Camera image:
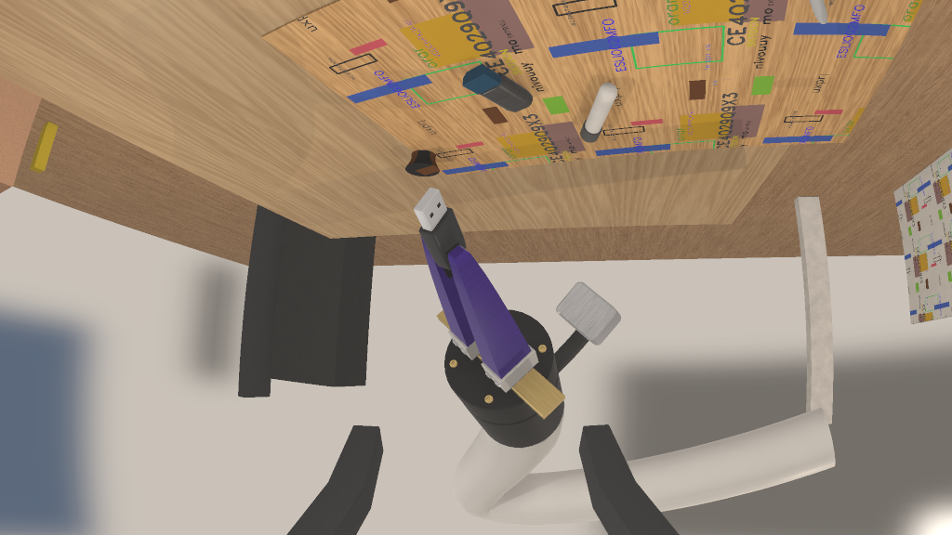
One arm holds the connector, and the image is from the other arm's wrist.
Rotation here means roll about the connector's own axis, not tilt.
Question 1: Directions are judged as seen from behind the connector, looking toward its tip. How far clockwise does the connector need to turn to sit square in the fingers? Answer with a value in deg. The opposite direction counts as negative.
-19

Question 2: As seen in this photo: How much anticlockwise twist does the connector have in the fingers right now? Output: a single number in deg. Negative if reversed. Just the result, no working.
+19

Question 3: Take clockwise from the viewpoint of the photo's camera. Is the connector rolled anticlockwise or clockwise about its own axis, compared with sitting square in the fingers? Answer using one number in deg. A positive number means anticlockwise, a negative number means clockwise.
+19
